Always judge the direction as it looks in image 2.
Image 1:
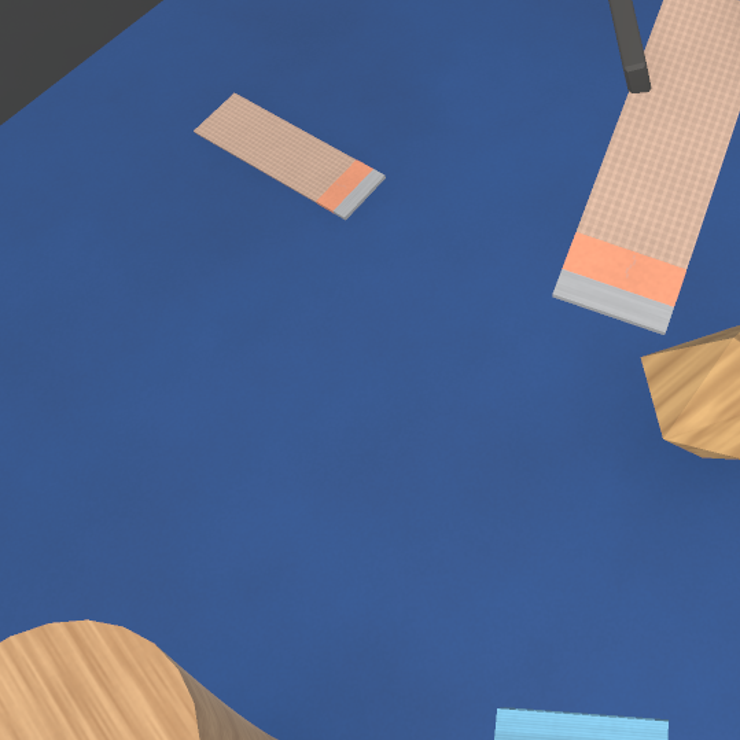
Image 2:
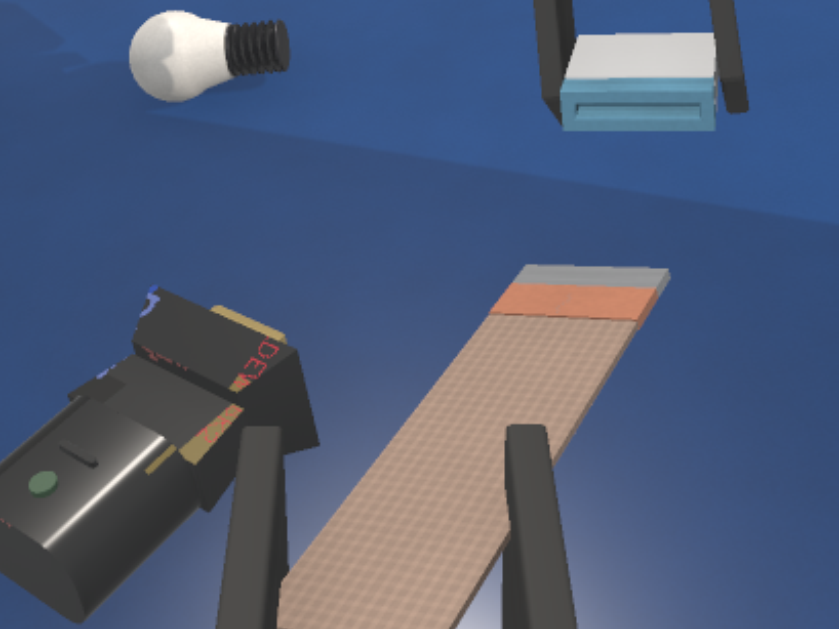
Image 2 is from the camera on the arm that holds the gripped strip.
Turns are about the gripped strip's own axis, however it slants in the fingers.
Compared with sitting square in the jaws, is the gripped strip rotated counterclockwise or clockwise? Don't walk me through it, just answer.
Counterclockwise
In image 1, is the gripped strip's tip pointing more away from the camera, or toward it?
Toward
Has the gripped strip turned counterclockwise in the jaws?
Yes
